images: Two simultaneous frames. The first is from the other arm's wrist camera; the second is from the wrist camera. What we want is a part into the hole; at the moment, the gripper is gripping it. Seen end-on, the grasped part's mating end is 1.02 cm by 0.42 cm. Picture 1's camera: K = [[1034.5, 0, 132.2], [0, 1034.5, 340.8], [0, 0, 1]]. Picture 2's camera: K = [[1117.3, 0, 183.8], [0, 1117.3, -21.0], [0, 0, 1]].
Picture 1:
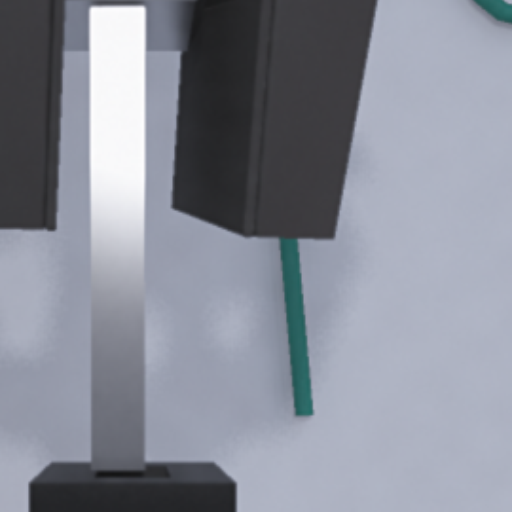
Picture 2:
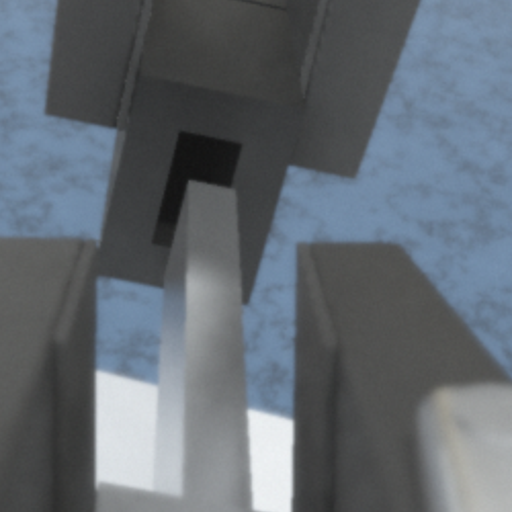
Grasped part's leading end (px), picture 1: (119, 465)
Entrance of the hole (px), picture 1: (132, 471)
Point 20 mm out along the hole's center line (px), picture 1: (132, 220)
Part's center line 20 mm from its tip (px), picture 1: (118, 226)
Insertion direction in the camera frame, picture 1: [0.00, 1.00, -0.04]
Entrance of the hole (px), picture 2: (196, 194)
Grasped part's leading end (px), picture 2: (199, 234)
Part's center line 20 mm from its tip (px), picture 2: (198, 387)
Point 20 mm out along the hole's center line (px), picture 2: (194, 340)
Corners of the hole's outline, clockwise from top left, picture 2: (179, 130), (243, 143), (212, 256), (151, 243)
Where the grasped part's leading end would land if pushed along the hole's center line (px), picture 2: (199, 233)
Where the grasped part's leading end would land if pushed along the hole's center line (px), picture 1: (119, 467)

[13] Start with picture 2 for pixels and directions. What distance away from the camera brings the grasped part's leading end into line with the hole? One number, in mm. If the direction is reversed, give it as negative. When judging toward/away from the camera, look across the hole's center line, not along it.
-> -3.9

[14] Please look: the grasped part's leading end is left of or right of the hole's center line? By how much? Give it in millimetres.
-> 0.3 mm right

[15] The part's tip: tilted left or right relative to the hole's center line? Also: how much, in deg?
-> 0°

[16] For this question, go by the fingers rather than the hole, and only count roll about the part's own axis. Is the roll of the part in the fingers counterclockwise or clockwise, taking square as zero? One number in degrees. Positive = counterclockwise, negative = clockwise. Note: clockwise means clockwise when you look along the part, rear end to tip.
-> -12

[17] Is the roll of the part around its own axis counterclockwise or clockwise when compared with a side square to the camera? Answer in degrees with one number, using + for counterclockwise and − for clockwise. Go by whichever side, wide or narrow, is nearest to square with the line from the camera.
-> -13

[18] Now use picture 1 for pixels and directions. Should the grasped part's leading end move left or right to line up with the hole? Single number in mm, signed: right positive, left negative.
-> 1.1

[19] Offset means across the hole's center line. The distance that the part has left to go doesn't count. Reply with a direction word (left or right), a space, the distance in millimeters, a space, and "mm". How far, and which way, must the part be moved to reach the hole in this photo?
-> right 1.1 mm
